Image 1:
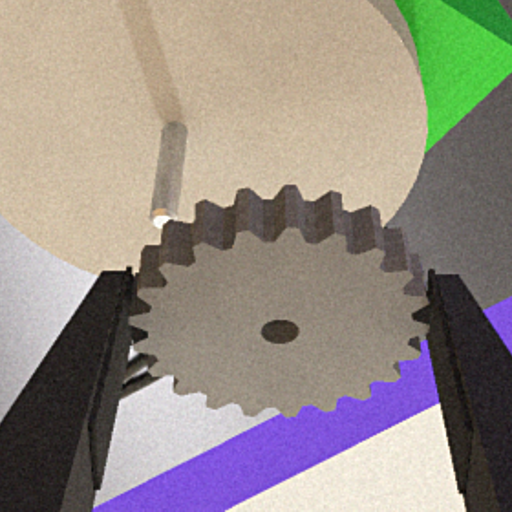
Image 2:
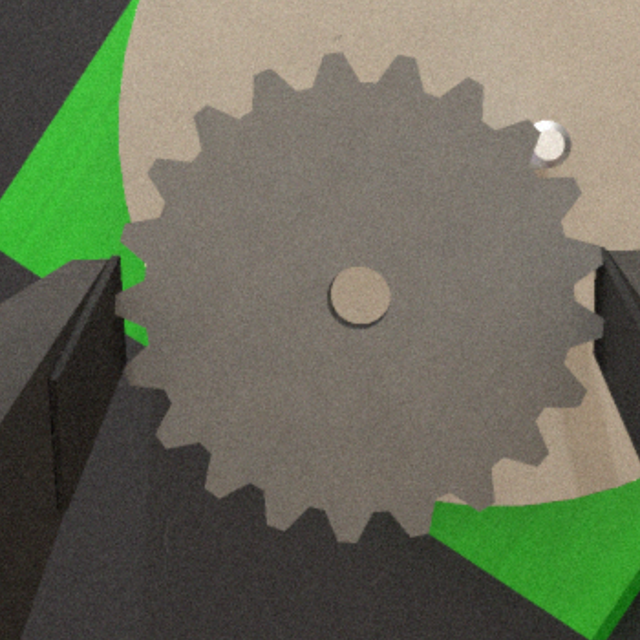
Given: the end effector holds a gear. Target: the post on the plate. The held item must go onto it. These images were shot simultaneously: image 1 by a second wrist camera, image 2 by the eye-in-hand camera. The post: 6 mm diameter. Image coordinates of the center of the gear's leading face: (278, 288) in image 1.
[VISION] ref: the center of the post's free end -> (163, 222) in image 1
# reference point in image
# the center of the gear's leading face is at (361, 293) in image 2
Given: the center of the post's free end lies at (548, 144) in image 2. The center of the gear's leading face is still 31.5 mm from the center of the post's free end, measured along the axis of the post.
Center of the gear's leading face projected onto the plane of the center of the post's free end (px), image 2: (360, 278)
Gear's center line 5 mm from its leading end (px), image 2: (359, 296)
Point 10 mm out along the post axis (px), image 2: (558, 142)
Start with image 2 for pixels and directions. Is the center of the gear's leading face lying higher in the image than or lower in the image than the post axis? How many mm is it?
Lower, 16.8 mm
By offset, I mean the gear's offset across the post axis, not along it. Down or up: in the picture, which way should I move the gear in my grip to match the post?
up
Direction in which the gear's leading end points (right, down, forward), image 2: [0.02, -0.03, 1.00]
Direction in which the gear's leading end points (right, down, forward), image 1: [-0.02, -0.63, 0.78]
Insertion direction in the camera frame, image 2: [-0.01, -0.04, 1.00]
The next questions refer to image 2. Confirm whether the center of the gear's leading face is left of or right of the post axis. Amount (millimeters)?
Left, 23.7 mm
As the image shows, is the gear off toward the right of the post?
No
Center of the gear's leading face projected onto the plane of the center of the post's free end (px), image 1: (279, 164)
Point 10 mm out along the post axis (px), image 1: (158, 258)
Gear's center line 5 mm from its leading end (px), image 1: (279, 311)
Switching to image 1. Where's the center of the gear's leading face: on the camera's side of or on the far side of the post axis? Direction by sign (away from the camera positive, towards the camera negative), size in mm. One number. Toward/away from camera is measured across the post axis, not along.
-18.2
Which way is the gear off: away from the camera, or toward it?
toward
